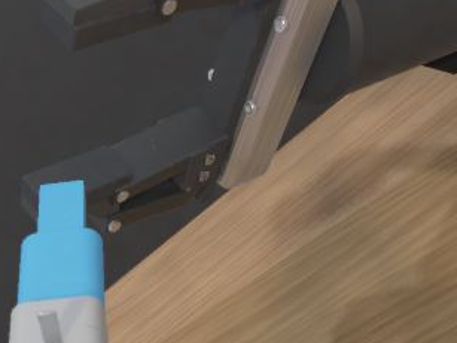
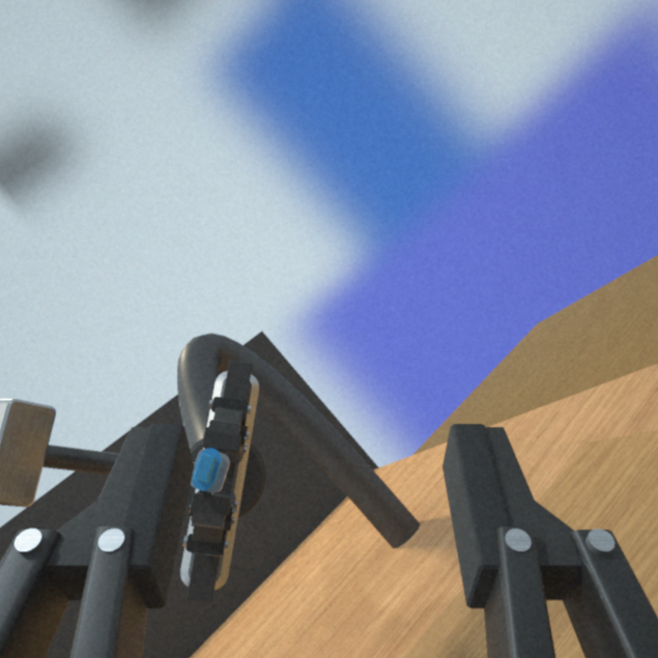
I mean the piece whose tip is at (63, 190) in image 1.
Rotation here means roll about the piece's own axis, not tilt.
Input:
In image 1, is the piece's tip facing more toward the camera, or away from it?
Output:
away
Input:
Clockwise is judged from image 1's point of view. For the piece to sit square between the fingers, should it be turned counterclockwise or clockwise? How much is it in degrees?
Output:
clockwise, 8°
